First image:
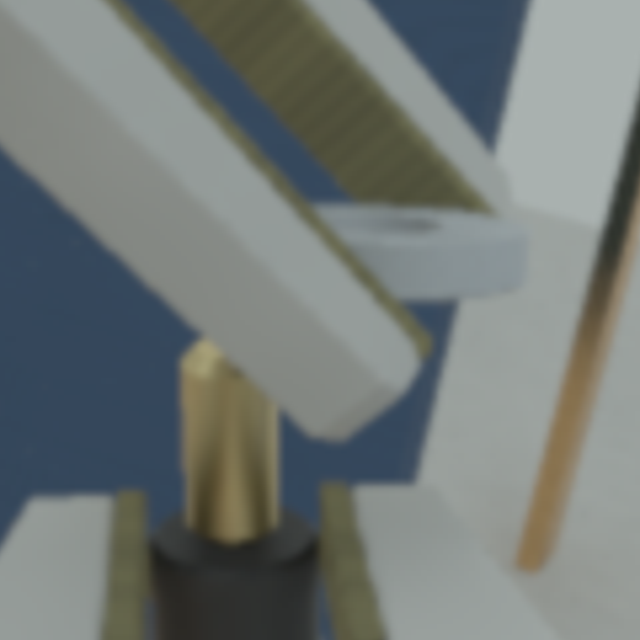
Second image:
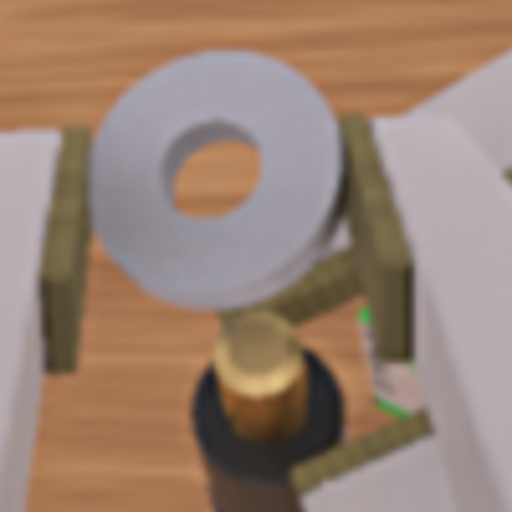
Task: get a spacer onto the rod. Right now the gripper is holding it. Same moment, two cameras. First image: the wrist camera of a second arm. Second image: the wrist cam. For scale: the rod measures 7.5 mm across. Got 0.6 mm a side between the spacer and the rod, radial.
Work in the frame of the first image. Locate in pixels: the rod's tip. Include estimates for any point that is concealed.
(227, 346)
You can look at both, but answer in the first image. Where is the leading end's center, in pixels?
(382, 277)
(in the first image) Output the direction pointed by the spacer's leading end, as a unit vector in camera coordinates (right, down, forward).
[-0.02, 0.97, 0.25]
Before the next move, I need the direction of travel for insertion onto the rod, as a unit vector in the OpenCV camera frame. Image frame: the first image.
[0.04, 0.91, 0.42]
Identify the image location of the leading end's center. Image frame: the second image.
(223, 188)
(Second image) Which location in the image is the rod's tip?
(257, 348)
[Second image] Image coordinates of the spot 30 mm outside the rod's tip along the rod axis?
(232, 207)
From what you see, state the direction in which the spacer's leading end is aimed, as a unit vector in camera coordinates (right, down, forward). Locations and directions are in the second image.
[0.31, 0.38, 0.87]
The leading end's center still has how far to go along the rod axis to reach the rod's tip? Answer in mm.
6.1 mm
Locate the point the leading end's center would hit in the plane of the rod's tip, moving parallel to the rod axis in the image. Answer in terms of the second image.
(228, 217)
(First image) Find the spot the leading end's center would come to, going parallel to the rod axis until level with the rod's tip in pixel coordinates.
(382, 351)
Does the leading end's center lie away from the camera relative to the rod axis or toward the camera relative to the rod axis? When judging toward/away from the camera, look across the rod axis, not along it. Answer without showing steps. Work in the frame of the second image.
away
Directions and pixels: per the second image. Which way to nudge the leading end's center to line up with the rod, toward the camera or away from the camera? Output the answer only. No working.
toward
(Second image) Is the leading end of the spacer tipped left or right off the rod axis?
right
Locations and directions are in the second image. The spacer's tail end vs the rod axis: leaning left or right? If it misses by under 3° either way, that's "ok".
left
